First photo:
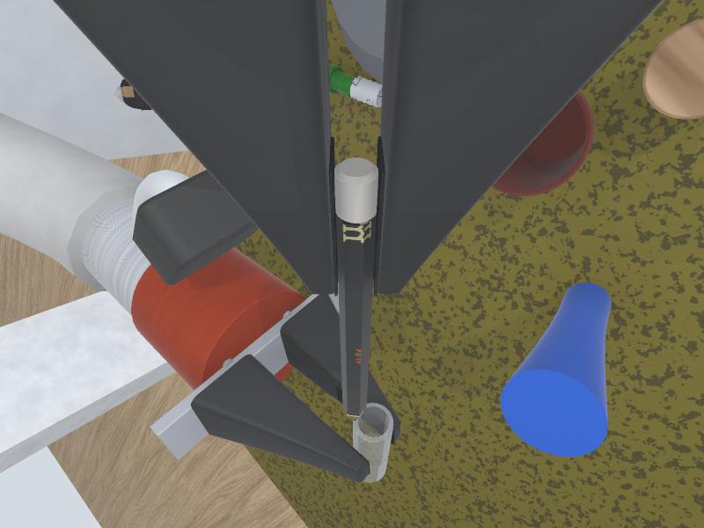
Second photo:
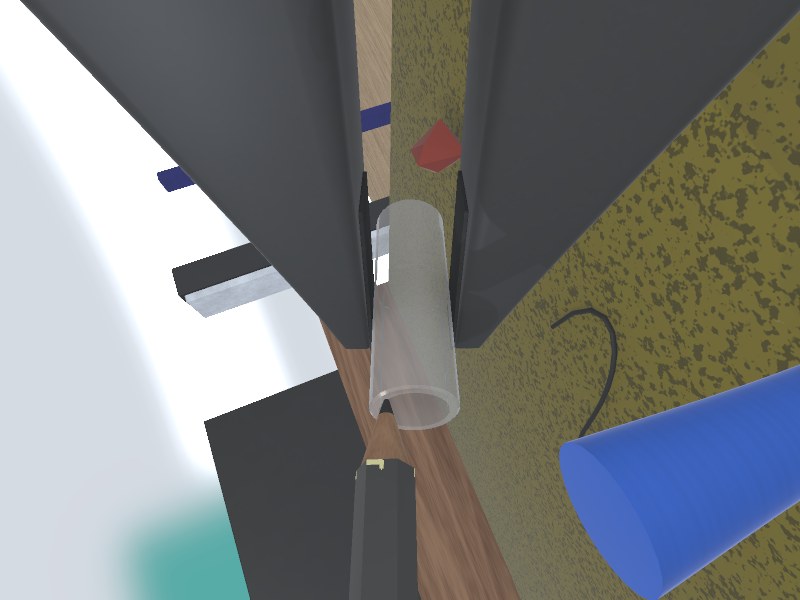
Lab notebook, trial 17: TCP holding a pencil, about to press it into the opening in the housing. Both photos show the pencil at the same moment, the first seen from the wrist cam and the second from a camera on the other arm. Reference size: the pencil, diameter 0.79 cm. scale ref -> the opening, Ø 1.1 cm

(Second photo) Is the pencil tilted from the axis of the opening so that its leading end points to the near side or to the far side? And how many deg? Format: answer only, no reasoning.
0°

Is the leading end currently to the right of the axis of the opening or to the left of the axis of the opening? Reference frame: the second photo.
Left

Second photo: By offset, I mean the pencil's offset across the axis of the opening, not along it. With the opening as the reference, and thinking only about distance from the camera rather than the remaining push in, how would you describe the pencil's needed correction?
Further from the camera

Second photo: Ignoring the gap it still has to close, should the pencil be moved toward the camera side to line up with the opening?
No
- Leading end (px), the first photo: (354, 419)
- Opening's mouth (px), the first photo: (373, 421)
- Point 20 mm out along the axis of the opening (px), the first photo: (375, 395)
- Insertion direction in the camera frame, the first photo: [0.00, 0.69, 0.73]
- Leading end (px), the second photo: (386, 400)
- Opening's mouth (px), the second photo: (414, 410)
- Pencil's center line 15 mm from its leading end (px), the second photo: (384, 505)
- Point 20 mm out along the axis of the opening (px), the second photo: (418, 550)
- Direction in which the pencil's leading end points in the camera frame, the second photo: [0.00, -0.76, 0.65]
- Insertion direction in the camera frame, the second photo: [0.00, -0.76, 0.65]
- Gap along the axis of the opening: 1.0 mm
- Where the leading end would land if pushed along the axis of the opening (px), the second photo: (386, 394)
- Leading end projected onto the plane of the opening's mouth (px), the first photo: (354, 420)

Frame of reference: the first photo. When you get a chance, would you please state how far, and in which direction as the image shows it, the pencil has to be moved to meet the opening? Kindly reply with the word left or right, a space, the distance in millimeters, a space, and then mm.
right 6.6 mm

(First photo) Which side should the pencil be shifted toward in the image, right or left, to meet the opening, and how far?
Right, 6.6 mm

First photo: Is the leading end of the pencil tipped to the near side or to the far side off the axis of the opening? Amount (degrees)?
0°
